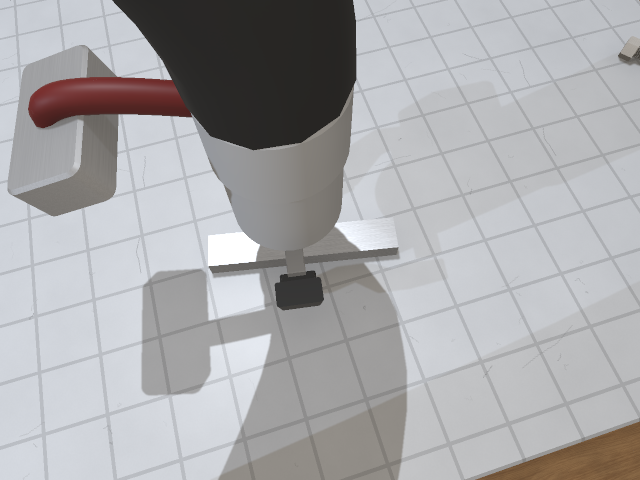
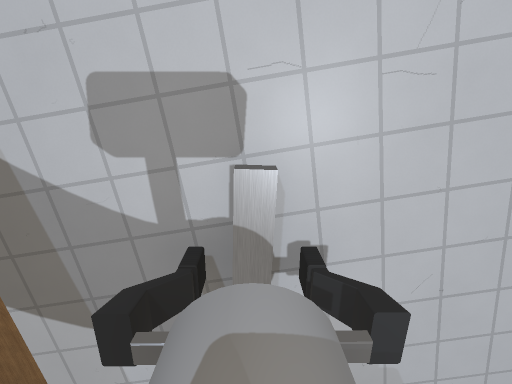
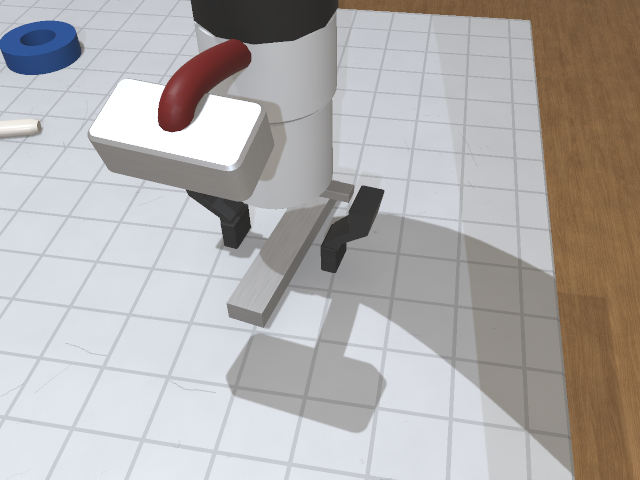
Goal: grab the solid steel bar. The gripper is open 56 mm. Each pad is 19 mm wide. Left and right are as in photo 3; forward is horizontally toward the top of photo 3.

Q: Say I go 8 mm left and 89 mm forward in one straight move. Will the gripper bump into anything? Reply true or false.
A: true
